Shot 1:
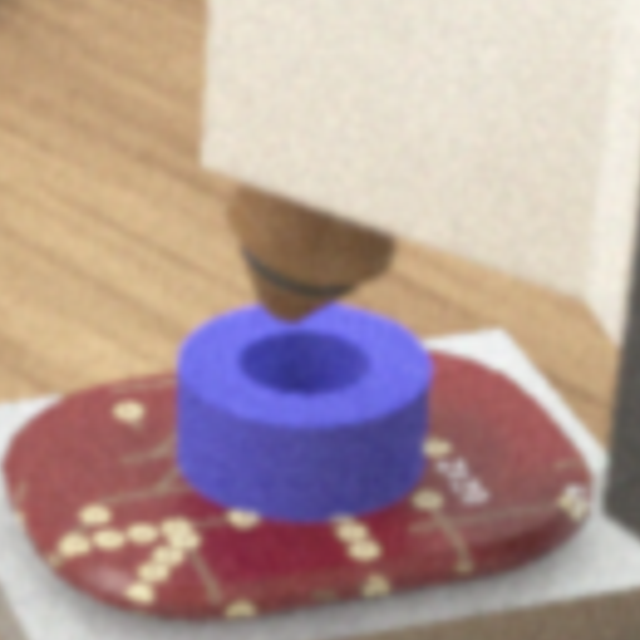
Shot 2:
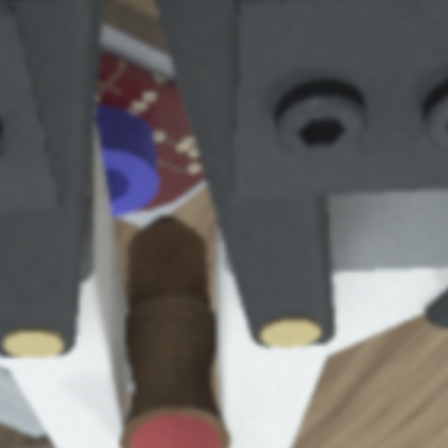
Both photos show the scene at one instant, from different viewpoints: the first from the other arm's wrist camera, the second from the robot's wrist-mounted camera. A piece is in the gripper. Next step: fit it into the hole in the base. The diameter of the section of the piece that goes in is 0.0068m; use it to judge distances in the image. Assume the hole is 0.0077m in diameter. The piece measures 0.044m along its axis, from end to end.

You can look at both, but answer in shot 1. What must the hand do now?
Swing the piece's rear end 15° left and 8° away from the camera, pivoting on its leading end. Shift the piece 1.3 mm right and 8.4 mm away from the camera. Then guide it straight in.
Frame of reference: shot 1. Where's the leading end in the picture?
(283, 308)
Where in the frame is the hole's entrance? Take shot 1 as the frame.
(304, 362)
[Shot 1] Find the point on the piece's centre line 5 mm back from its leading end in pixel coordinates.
(309, 235)
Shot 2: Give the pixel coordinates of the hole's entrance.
(99, 185)
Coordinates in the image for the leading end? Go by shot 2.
(165, 223)
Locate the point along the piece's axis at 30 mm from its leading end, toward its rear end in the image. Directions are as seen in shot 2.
(174, 418)
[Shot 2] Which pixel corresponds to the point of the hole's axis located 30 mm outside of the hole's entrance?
(107, 407)
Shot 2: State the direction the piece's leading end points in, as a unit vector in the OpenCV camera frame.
[-0.03, -0.79, 0.61]
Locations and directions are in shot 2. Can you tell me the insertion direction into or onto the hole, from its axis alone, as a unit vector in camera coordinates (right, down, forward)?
[-0.05, -0.93, 0.36]
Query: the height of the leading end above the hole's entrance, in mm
8.0 mm
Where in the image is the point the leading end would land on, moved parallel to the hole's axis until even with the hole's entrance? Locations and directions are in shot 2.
(162, 166)
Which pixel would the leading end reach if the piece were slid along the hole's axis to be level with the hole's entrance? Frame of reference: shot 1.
(279, 435)
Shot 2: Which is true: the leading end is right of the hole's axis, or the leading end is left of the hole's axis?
Right
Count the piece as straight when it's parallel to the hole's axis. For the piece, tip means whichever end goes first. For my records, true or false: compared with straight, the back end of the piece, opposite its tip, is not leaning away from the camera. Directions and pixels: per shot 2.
True
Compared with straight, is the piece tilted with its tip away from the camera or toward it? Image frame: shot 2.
It's tilted with its tip away from the camera.
